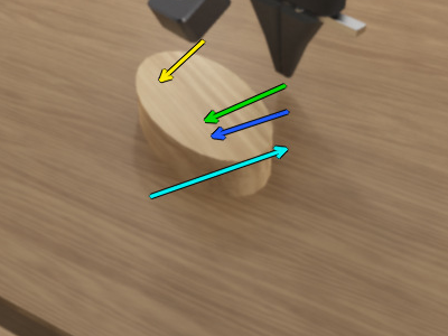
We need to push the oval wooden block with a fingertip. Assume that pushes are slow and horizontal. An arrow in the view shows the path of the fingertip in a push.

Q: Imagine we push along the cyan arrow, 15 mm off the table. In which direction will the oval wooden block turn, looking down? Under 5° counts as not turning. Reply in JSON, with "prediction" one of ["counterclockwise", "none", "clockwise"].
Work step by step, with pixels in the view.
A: The push goes from (151, 196) to (285, 149).
In the view, it goes mostly right.
The center of mass is at (200, 117).
The push's line passes below the center of mass.
Pushing right, below the center of mass, turns it counterclockwise.
Answer: {"prediction": "counterclockwise"}
